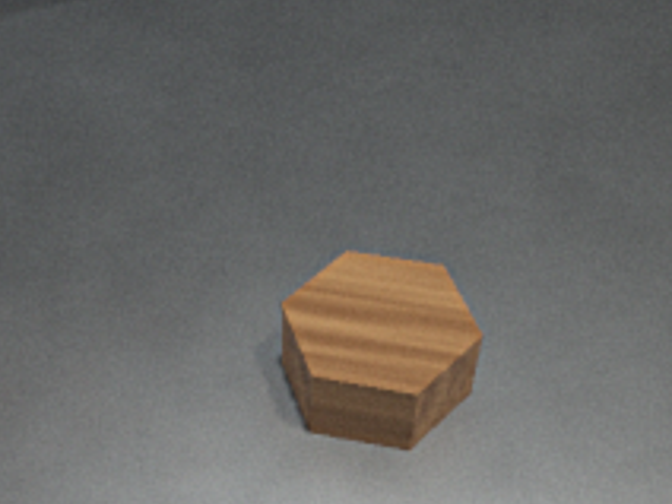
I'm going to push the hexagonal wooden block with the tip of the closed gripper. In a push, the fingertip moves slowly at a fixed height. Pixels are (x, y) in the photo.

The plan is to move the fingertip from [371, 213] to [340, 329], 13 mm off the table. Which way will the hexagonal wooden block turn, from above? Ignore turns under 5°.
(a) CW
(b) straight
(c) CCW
c
